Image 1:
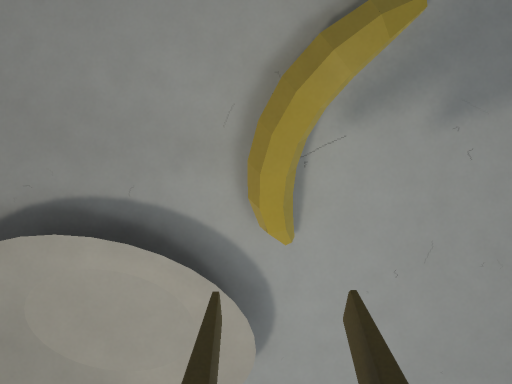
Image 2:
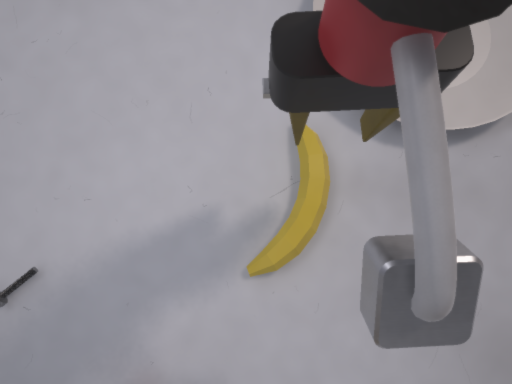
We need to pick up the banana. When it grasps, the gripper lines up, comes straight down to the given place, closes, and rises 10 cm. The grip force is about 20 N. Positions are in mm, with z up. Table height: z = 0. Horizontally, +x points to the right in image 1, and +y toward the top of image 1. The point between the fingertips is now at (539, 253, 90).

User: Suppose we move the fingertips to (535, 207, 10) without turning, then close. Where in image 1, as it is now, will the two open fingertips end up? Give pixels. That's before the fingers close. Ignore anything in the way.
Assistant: (229, 246) and (299, 245)

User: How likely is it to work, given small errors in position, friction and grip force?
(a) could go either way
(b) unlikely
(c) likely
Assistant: b
